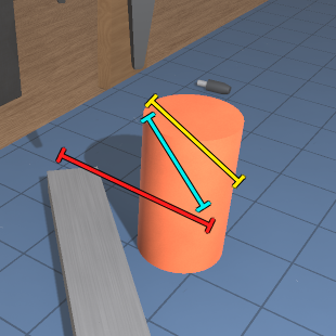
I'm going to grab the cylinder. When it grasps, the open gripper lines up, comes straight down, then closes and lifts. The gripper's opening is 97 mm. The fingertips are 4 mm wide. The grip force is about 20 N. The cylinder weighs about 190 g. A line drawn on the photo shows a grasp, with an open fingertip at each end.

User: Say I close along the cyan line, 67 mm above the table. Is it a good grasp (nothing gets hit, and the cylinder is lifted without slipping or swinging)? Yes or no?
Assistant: Yes
